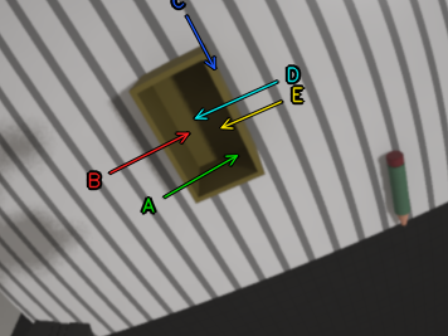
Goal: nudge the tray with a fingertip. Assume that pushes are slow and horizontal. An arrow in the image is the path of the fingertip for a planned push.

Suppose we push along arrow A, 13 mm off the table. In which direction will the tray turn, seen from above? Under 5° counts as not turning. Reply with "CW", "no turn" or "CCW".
CCW
